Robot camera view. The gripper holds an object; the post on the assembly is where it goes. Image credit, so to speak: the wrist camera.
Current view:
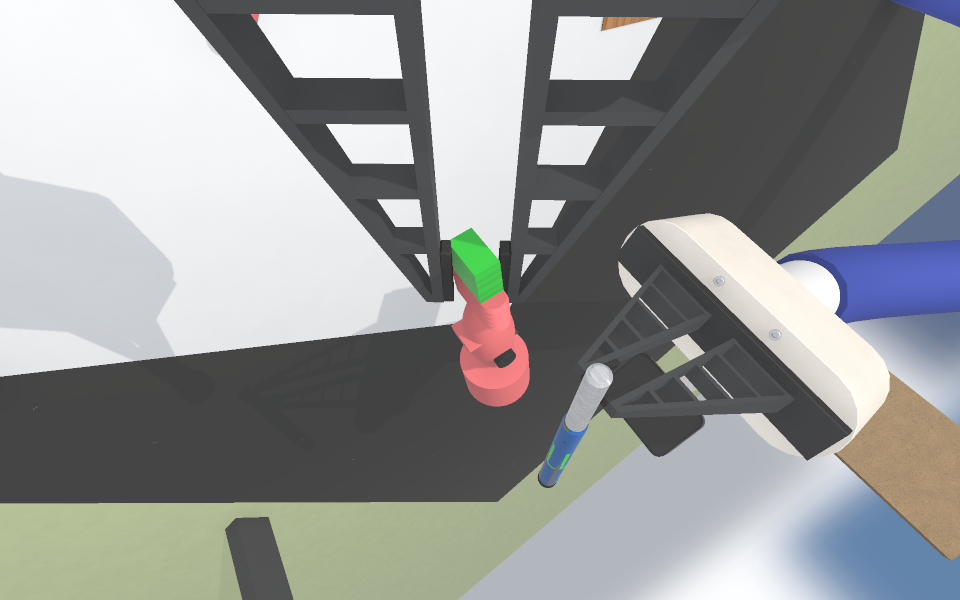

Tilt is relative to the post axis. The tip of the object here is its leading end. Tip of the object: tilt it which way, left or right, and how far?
6° to the left

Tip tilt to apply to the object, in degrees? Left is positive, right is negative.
+6°

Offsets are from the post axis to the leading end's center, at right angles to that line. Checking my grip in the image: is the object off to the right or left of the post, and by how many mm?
Left, 31.6 mm

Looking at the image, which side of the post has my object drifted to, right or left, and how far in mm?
Left, 31.6 mm

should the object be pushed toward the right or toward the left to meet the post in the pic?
toward the right

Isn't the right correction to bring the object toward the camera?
No

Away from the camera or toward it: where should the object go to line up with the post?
Away from it
